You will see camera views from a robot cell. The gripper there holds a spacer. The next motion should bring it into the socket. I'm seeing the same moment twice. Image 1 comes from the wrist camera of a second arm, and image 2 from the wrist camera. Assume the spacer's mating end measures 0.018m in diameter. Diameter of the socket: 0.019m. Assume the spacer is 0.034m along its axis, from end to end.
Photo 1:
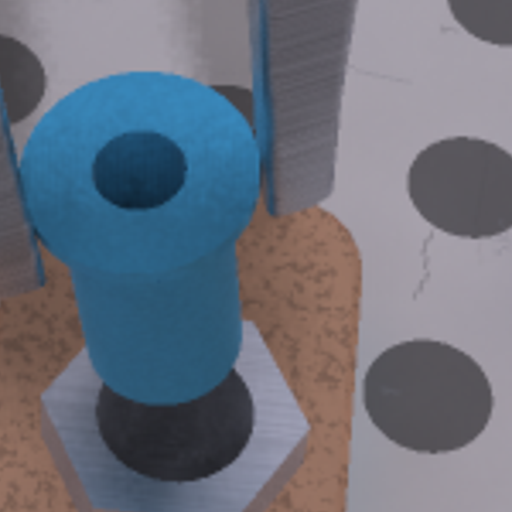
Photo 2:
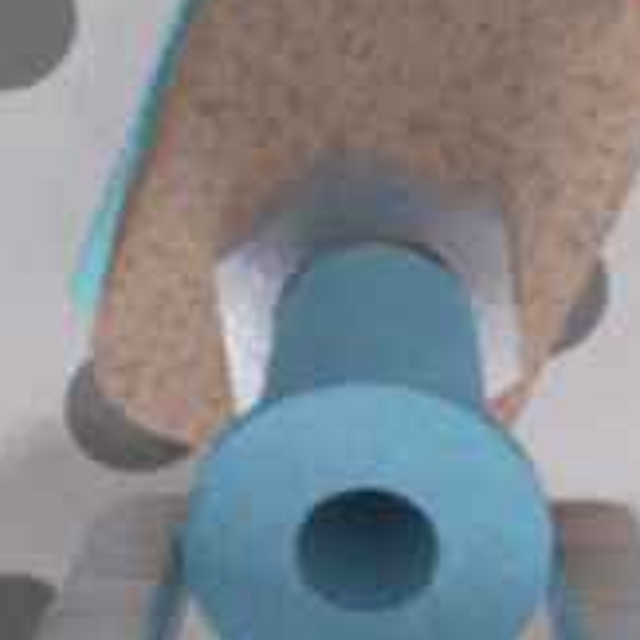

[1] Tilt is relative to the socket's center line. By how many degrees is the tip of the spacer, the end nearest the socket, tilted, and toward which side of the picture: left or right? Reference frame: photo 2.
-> 7° to the right
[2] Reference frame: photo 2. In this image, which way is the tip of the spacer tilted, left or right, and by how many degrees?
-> Right, 7 degrees
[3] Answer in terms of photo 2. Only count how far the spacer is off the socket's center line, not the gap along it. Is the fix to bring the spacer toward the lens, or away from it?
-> Away from the lens, 3.8 mm.
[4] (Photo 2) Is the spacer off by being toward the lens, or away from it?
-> Toward the lens, 3.8 mm.
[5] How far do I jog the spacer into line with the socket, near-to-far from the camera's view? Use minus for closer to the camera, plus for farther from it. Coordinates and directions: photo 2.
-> +3.8 mm
